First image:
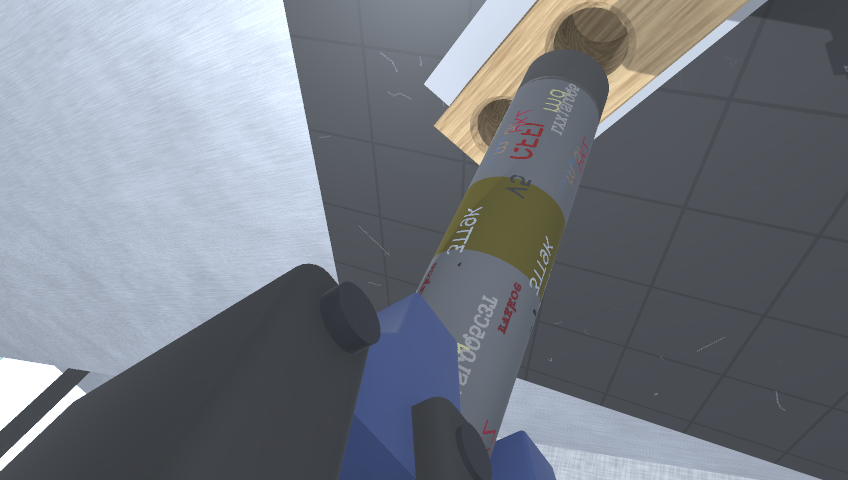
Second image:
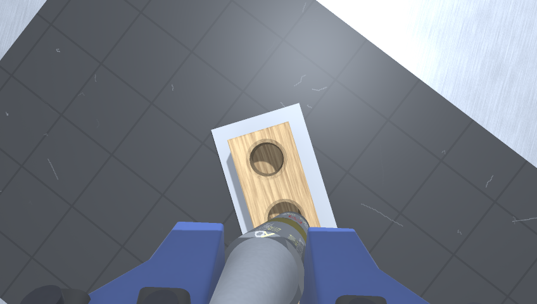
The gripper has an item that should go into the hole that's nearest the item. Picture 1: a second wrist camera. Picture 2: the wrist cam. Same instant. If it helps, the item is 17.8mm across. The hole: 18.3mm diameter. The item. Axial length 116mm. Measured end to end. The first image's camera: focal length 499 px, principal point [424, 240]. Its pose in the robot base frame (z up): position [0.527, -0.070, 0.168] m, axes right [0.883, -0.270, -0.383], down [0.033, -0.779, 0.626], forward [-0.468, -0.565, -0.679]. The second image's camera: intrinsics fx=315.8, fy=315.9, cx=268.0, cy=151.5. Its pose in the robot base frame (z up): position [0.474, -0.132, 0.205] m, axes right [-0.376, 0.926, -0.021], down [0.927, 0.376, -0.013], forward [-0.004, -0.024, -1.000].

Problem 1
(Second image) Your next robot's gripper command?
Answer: Tilt the item's tail end 7 degrees right and 7 degrees toward the bottom of the picture, pivoting on its leading end. Shift the item 1.7 mm left. Then push it straight in.
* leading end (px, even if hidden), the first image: [566, 85]
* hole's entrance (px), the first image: [588, 48]
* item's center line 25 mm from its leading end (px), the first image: [534, 161]
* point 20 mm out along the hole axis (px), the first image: [574, 80]
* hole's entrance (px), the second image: [284, 219]
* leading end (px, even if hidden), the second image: [290, 231]
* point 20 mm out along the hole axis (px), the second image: [286, 228]
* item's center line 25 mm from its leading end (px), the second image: [285, 239]
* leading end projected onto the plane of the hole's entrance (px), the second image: [288, 219]
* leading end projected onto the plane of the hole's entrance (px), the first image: [585, 42]
